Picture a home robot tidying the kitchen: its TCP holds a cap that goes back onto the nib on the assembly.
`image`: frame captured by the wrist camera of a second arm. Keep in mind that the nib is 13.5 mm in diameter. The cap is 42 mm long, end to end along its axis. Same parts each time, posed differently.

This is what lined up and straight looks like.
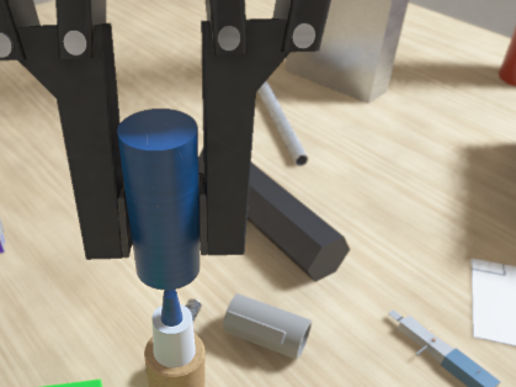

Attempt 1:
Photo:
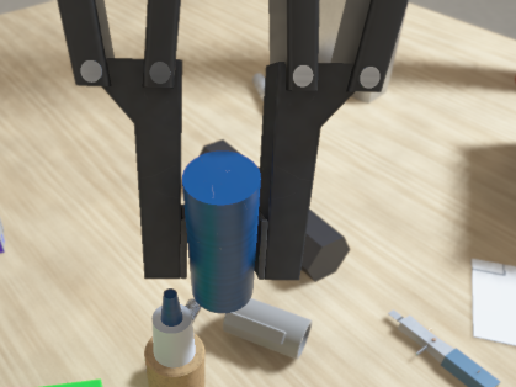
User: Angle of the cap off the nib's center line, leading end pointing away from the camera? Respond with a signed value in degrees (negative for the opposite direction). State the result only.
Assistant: 7
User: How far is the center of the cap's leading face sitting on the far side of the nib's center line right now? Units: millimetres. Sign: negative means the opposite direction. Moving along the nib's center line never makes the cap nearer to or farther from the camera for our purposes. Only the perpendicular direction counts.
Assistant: 0.2
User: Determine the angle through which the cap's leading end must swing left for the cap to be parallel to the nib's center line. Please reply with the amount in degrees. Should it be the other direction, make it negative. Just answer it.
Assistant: 2
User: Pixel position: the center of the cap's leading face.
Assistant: (222, 288)
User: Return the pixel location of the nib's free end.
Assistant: (170, 293)

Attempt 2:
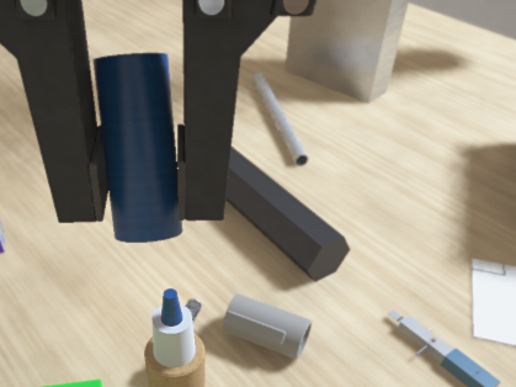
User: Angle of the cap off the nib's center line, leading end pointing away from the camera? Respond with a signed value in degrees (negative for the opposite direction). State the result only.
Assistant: -29
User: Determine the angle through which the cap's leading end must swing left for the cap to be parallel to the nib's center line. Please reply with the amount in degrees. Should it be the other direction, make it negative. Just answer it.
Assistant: 0
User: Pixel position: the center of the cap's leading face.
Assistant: (148, 235)
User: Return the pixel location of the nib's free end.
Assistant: (170, 293)
